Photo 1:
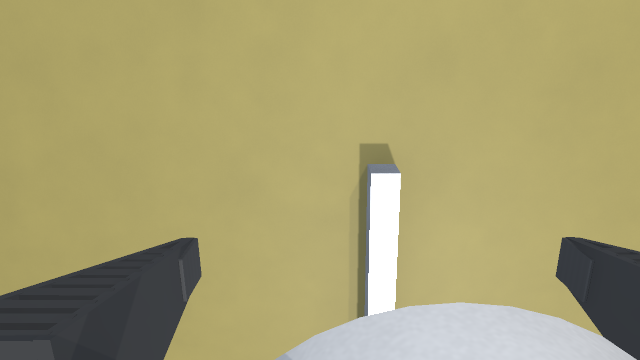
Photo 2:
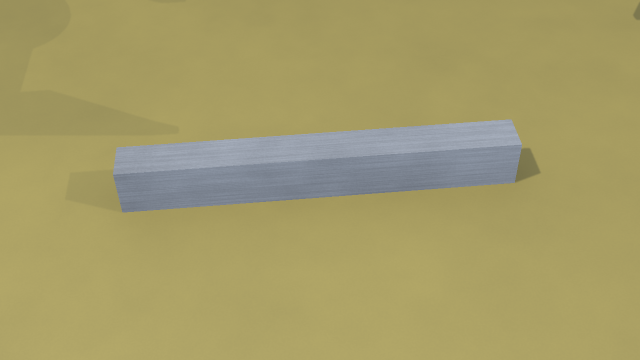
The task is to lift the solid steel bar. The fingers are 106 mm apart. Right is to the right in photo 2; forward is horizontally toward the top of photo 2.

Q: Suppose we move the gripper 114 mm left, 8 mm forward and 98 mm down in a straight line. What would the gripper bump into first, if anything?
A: Nothing
